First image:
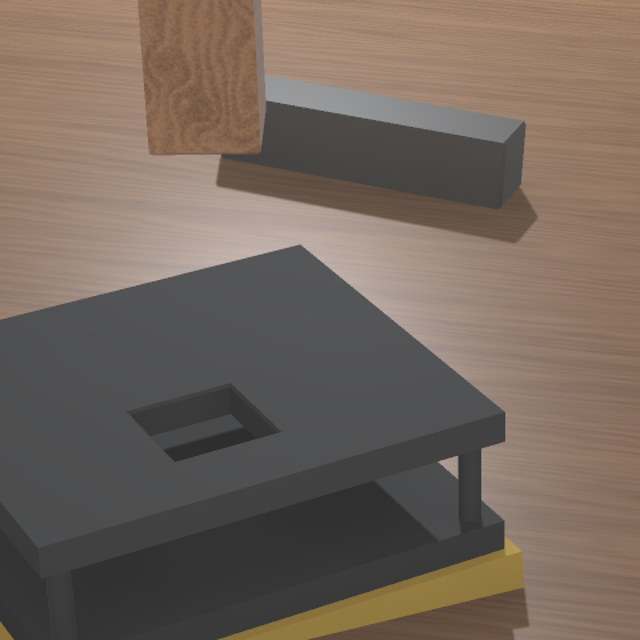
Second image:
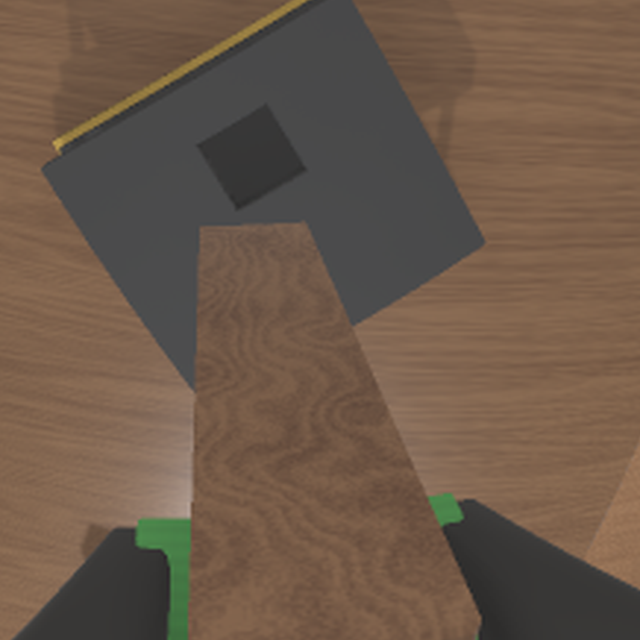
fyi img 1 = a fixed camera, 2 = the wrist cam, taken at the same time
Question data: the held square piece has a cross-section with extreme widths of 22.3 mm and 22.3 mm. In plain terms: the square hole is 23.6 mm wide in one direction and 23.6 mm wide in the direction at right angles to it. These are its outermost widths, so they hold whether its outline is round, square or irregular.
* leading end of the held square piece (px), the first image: (208, 133)
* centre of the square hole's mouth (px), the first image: (202, 421)
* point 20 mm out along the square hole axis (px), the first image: (197, 337)
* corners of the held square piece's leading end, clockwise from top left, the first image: (161, 114), (262, 113), (257, 153), (153, 155)
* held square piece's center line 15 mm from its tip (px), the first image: (204, 64)
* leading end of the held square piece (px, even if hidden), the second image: (253, 271)
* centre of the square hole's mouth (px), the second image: (252, 157)
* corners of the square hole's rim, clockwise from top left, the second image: (197, 144), (266, 104), (306, 170), (238, 209)
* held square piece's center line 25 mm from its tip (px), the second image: (262, 323)
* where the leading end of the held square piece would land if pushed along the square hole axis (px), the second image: (240, 193)
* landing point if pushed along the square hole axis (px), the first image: (224, 396)
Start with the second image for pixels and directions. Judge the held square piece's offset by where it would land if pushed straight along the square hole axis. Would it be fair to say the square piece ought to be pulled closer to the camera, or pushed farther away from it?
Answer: pulled
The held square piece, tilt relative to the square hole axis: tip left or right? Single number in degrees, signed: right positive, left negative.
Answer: 0.0
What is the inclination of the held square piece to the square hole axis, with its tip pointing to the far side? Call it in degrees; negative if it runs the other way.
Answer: 0.0
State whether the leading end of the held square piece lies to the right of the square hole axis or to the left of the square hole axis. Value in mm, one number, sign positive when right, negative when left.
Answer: -5.8
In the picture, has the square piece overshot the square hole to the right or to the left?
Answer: It has overshot to the left.
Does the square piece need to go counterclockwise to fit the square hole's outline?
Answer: Yes
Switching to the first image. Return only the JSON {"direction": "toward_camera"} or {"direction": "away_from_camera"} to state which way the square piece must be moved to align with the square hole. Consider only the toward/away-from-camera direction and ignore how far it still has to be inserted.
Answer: {"direction": "toward_camera"}
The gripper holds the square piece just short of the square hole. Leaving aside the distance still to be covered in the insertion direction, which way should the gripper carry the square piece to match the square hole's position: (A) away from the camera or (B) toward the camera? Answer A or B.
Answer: B
